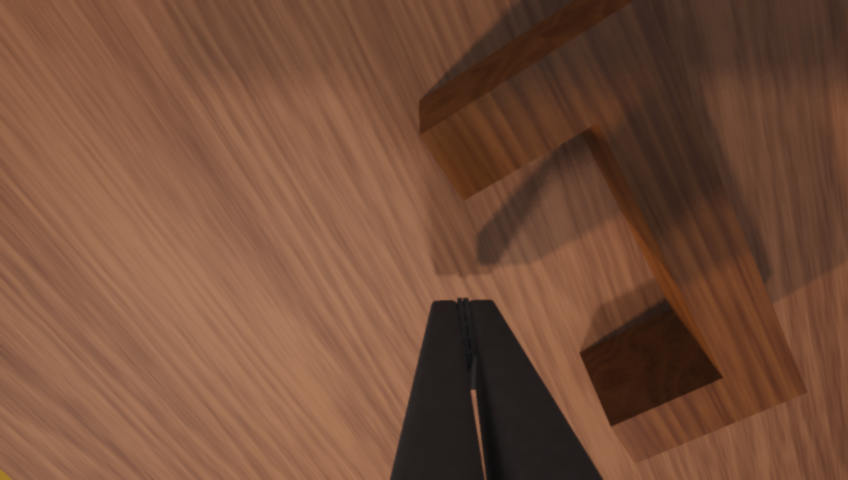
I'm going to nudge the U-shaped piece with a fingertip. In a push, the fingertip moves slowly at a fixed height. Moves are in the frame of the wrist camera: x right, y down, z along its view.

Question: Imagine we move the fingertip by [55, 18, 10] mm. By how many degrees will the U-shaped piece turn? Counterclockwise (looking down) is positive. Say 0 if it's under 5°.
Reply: 18
